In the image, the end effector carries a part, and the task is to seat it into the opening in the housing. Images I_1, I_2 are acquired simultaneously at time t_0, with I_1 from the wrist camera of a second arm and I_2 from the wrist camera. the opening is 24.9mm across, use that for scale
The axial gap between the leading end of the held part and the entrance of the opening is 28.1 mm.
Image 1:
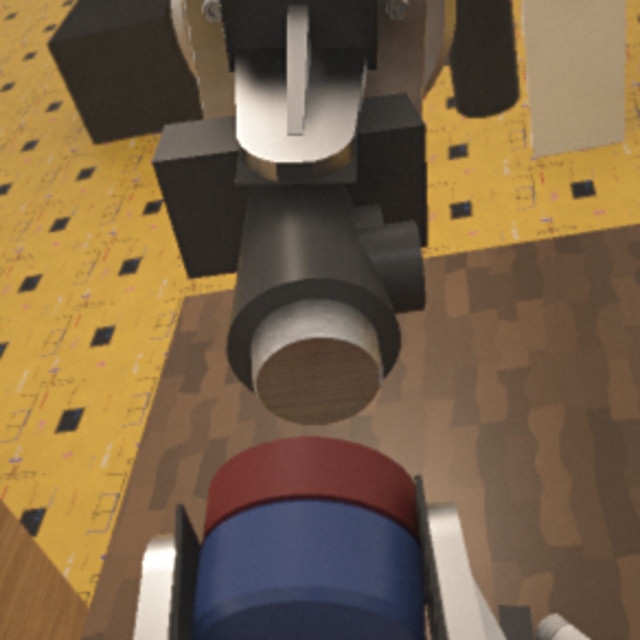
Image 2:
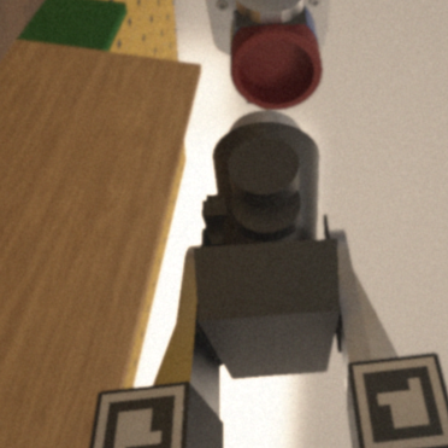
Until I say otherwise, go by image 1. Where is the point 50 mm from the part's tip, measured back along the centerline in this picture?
(299, 207)
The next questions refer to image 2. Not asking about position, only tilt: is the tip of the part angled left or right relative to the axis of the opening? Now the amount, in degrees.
0 deg
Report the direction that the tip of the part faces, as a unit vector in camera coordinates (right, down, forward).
[-0.09, -0.87, 0.49]
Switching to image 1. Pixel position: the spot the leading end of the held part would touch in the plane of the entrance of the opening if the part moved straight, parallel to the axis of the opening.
(314, 521)
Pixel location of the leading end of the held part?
(318, 383)
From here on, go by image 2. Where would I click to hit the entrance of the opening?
(276, 74)
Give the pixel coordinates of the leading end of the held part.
(265, 135)
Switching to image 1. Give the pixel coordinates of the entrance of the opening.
(314, 502)
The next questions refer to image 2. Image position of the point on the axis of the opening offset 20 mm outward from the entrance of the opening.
(280, 114)
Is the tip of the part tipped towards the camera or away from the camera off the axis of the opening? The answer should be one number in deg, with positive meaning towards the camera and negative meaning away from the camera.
6
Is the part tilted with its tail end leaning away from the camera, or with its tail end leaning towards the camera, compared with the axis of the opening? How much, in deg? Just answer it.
Away, 6 deg
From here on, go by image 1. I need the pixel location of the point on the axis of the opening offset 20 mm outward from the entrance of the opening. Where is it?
(318, 399)
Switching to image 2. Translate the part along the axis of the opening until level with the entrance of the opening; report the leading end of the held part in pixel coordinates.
(262, 76)
